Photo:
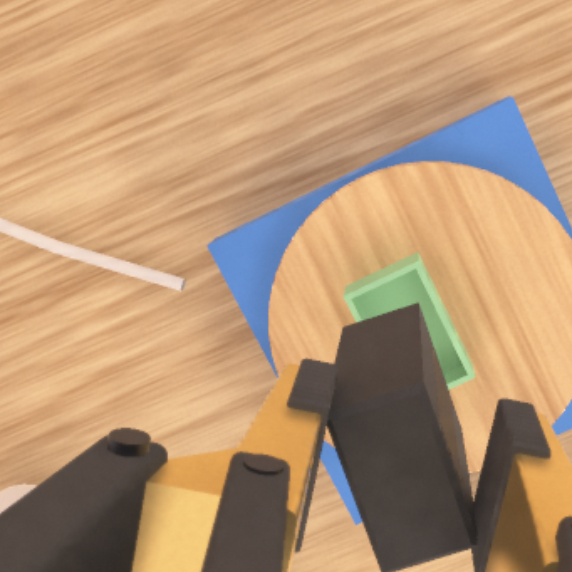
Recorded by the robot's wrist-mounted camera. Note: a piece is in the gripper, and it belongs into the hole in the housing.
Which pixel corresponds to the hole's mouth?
[409, 337]

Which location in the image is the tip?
[403, 376]

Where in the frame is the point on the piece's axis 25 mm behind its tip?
[402, 420]

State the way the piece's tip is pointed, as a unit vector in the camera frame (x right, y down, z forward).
[0.00, -0.22, 0.97]

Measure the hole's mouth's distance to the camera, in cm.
23.3 cm

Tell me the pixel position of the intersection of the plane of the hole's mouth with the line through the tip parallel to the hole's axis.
[403, 330]

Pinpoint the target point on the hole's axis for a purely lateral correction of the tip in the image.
[410, 384]

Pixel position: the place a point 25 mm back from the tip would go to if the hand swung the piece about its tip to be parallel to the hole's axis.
[402, 420]

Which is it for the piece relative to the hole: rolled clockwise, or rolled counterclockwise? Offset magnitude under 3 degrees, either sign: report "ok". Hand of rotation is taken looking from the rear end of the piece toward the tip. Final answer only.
clockwise

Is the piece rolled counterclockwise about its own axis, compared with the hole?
no

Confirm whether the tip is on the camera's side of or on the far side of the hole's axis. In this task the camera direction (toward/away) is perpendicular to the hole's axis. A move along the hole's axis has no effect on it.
camera's side

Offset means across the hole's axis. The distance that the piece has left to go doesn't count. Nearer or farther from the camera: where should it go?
farther

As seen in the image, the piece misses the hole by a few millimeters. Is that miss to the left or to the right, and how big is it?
To the left, 1.6 mm

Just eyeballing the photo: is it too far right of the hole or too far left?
It's too far left.

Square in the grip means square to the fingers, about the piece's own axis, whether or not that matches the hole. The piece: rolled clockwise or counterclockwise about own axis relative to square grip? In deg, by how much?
30 degrees counterclockwise
